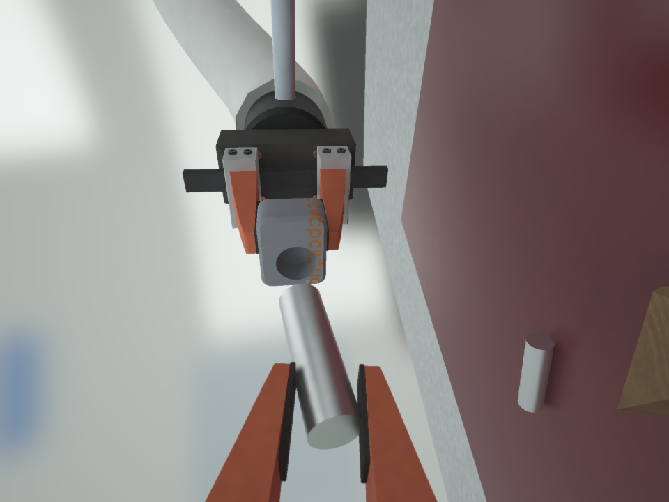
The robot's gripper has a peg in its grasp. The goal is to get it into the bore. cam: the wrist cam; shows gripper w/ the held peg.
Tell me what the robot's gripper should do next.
Swing the peg's tail end 8° left, pivoting on its tip. Shift the peg 2.6 mm away from the camera. Then guide it straight in.
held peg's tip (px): (299, 299)
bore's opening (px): (296, 263)
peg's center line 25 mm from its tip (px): (313, 348)
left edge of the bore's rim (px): (276, 265)
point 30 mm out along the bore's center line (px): (300, 310)
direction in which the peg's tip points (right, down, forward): [-0.25, -0.57, 0.78]
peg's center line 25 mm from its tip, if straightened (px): (303, 349)
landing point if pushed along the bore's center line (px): (297, 259)
